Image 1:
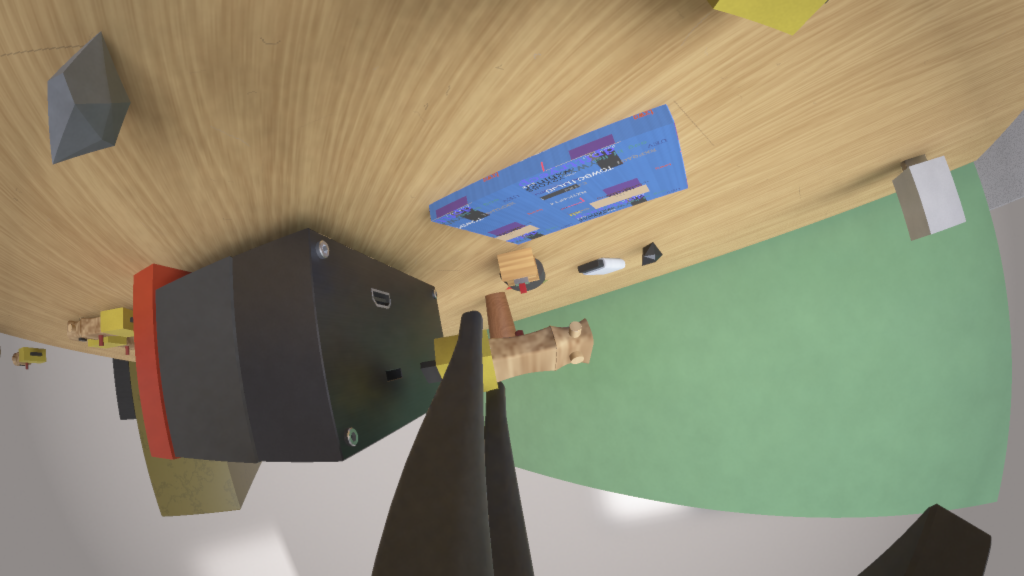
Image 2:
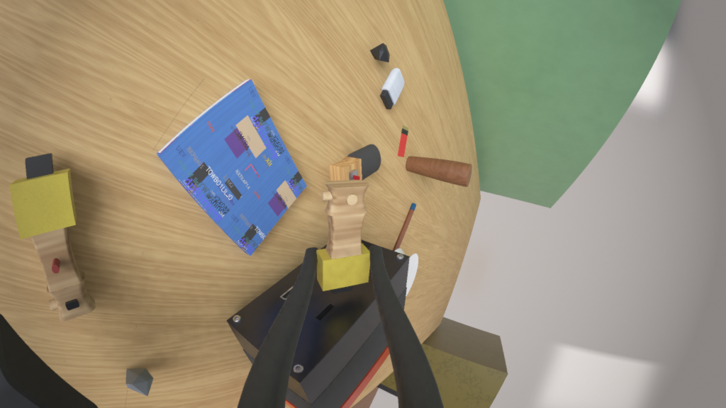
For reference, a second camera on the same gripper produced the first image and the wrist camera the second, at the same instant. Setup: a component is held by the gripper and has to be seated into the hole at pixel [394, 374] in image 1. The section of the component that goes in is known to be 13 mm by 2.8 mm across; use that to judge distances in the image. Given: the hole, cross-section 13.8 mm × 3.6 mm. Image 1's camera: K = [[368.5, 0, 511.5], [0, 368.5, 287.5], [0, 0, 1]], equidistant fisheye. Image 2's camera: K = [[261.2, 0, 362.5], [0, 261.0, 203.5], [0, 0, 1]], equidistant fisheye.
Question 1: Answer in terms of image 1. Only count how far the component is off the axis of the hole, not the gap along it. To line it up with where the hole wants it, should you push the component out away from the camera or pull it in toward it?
Pull in
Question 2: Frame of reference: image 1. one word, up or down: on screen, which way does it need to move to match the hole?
up
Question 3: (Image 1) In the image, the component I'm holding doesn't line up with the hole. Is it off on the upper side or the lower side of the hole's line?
lower
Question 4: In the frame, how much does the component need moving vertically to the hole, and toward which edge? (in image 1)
1.5 mm, toward the top edge
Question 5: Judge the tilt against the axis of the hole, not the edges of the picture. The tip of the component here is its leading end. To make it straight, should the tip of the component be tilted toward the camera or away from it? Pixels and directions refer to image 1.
The tip should be tilted 9° away from the camera.
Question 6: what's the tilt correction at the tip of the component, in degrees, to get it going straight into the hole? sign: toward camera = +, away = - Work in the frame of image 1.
-9°
